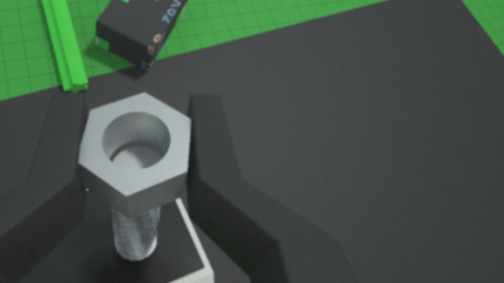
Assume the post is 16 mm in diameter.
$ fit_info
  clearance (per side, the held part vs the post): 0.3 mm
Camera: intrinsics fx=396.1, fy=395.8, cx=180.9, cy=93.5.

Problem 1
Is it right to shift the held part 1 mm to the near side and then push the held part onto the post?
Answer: No. That move goes the wrong way. Swing the held part's rear end 3 degrees right, pivoting on its leading end. Move the held part 1 mm to the far side. Then slide it straight on.
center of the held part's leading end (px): (138, 166)
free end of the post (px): (137, 169)
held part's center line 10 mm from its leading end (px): (137, 147)
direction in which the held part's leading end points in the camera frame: [-0.05, 0.63, 0.77]
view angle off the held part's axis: 29 degrees
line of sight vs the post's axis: 29 degrees
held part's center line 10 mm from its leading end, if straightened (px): (139, 146)
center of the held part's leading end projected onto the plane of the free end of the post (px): (138, 172)
